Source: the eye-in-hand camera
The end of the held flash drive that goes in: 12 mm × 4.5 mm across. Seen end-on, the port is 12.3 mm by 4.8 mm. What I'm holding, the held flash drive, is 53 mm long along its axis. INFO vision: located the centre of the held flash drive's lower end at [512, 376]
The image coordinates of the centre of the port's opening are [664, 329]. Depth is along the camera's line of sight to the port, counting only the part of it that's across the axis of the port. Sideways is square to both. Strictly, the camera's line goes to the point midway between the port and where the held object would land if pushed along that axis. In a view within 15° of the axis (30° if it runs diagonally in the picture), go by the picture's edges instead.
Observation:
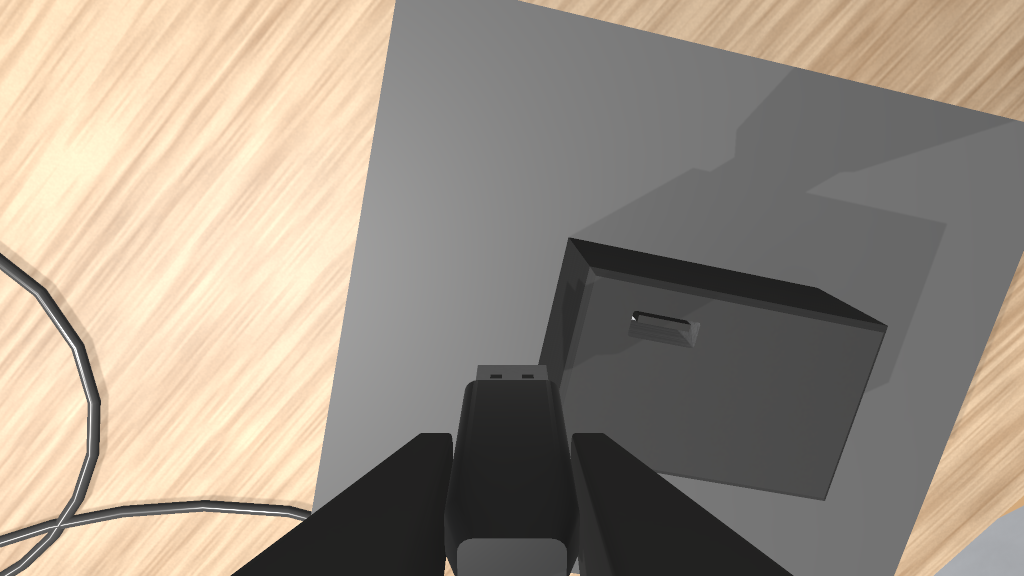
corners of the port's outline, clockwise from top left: [634, 310], [700, 323], [693, 348], [627, 336]
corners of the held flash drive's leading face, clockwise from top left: [477, 364], [546, 364], [546, 388], [477, 388]
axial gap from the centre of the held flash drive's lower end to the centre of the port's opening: 2 mm
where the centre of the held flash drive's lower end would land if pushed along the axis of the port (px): [511, 373]
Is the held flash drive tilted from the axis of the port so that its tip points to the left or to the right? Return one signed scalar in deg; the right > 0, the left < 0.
2.9
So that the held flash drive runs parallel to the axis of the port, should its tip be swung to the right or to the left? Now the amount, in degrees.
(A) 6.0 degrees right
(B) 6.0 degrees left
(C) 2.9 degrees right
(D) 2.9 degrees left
D
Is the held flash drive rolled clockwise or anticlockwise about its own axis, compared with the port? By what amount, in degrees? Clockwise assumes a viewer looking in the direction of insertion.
12.2 degrees anticlockwise
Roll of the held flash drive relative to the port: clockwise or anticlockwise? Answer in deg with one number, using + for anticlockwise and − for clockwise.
12.2
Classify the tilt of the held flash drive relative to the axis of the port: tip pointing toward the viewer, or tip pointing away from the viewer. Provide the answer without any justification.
away
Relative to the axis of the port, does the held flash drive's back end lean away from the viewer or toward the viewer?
toward
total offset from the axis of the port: 28 mm
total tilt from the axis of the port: 3.5 degrees
